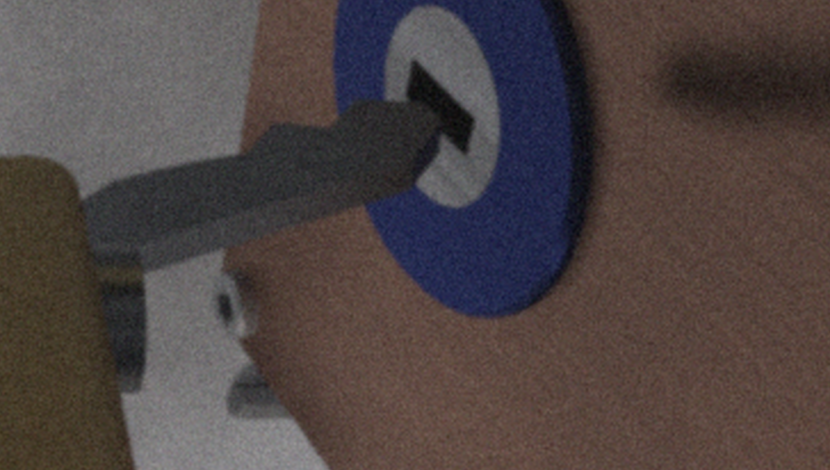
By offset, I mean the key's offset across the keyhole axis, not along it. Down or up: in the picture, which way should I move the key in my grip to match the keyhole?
up
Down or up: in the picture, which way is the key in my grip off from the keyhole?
down
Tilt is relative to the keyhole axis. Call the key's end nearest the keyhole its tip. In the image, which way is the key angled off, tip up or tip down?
Tip up
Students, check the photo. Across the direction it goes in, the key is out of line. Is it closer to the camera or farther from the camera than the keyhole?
Closer
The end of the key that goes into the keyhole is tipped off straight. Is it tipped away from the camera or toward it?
toward
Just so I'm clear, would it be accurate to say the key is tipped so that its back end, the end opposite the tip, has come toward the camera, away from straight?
No
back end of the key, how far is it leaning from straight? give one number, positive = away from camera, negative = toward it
+5°
